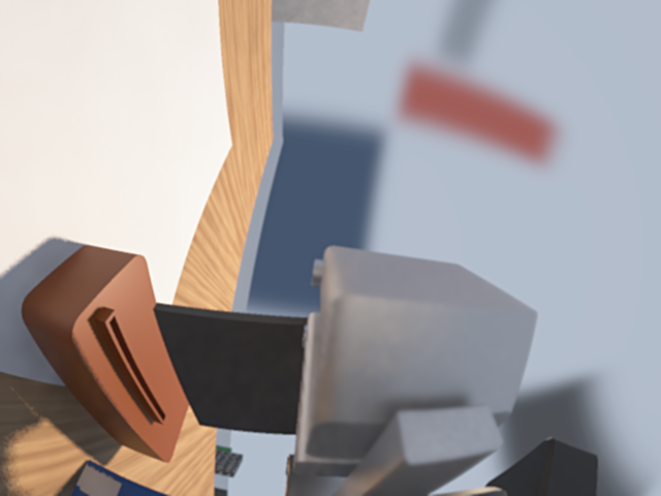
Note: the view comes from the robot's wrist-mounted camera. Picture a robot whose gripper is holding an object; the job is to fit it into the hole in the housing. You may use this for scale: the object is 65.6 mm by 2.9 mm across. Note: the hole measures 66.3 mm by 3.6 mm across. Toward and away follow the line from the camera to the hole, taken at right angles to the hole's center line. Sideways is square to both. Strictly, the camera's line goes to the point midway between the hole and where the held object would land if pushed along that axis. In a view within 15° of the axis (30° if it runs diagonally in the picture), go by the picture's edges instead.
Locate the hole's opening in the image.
(141, 380)
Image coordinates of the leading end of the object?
(180, 379)
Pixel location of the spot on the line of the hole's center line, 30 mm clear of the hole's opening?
(211, 400)
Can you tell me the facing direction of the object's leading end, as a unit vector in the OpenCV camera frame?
[-0.99, -0.08, -0.14]
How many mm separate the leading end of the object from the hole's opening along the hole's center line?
20 mm
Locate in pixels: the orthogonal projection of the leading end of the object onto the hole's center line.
(187, 394)
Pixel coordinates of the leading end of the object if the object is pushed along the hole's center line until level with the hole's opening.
(132, 364)
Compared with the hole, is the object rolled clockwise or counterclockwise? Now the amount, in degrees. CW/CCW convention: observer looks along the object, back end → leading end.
1° clockwise
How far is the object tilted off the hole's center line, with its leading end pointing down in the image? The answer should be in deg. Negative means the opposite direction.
4
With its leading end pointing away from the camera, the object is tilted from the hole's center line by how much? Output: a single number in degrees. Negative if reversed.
-1
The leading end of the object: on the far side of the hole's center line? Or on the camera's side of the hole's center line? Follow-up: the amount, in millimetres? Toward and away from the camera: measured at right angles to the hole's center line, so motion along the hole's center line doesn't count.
10 mm to the camera's side
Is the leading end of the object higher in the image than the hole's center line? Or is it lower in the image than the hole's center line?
higher
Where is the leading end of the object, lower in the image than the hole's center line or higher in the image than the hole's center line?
higher
